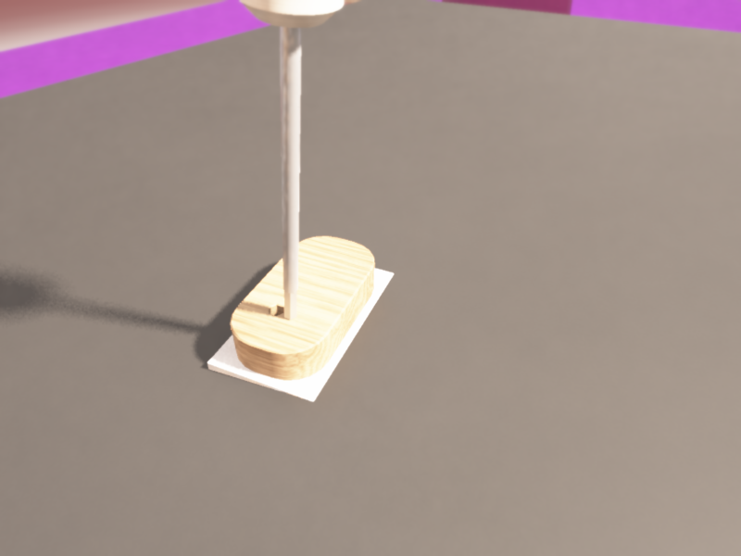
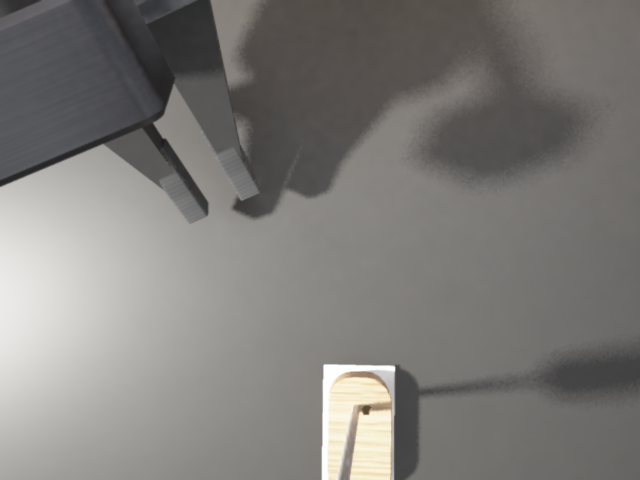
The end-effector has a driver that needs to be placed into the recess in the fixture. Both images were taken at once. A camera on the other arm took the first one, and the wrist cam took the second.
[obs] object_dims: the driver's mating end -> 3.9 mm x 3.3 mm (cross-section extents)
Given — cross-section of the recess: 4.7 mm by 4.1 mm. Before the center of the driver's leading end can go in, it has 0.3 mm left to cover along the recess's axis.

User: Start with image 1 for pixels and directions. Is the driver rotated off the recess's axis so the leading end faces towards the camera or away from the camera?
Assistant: away
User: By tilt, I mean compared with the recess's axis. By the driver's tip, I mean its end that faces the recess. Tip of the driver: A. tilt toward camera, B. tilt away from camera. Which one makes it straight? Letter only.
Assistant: A
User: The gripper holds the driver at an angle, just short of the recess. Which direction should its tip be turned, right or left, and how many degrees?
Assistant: Right, 5 degrees
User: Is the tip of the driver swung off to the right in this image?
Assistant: No.
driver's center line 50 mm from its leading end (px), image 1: [290, 148]
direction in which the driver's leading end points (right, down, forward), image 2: [0.15, 0.04, 0.99]
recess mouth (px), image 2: [366, 410]
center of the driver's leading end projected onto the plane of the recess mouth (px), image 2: [355, 408]
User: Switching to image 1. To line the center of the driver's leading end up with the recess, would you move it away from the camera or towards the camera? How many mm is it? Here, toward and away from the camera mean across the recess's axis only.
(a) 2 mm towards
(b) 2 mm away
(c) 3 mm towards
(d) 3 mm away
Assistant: d
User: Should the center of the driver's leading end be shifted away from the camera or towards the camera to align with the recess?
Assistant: away
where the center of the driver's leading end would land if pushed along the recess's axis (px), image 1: [290, 316]
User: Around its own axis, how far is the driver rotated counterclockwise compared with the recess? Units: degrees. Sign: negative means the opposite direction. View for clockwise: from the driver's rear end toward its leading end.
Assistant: -1
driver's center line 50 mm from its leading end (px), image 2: [346, 464]
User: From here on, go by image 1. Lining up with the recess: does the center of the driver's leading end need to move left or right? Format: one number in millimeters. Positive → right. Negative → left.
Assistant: -4
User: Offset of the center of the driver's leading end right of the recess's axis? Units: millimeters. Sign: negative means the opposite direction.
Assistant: 4
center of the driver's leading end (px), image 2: [355, 408]
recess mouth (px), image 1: [276, 309]
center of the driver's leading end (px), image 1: [290, 315]
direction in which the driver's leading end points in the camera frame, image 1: [-0.10, 0.75, 0.66]
